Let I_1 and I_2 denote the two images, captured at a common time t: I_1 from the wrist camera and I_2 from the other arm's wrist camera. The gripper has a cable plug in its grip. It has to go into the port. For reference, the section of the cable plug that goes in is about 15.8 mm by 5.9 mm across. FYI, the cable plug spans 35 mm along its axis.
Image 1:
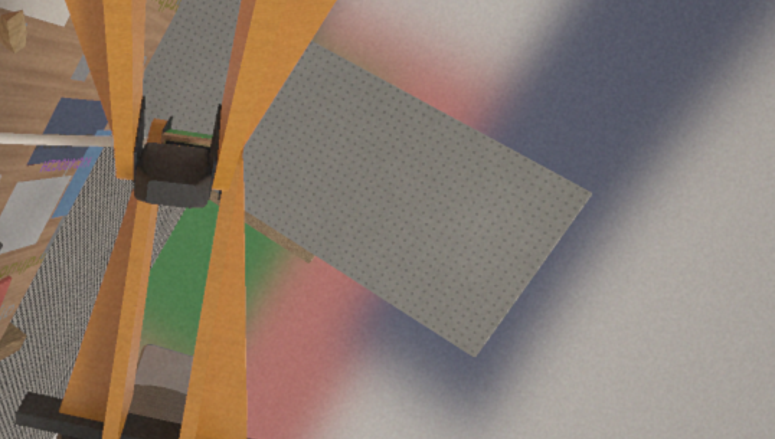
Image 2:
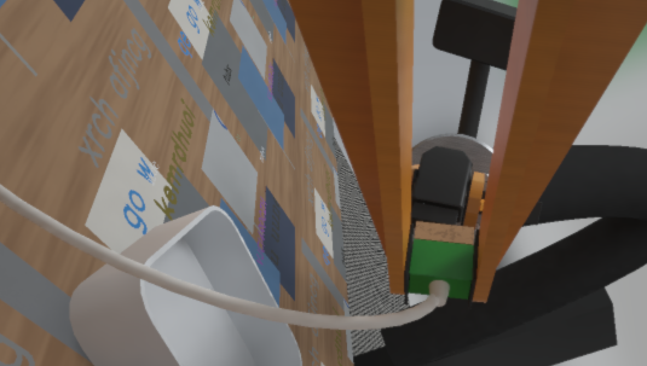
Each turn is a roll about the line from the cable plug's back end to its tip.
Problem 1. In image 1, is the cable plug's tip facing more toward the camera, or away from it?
away
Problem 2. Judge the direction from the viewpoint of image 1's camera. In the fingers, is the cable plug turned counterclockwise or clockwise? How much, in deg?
0.0 degrees
